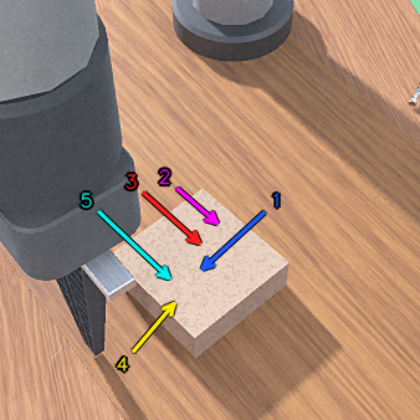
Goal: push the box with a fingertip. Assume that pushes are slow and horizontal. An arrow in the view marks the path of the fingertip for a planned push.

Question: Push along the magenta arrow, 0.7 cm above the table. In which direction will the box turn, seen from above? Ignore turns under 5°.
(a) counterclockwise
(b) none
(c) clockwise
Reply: c
